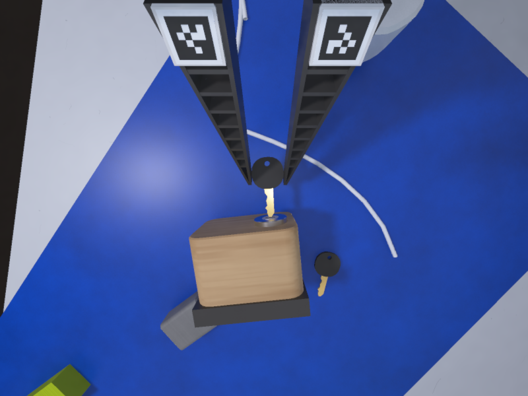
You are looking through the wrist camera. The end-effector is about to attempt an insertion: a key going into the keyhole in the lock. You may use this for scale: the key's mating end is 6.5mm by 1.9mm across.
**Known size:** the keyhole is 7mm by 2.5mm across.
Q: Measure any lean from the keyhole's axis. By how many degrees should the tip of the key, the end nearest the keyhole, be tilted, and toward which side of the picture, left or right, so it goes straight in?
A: 2.8° to the right

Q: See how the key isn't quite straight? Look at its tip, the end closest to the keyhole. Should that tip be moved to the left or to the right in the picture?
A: Right

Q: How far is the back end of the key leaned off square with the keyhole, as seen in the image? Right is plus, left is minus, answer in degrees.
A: 2.8°
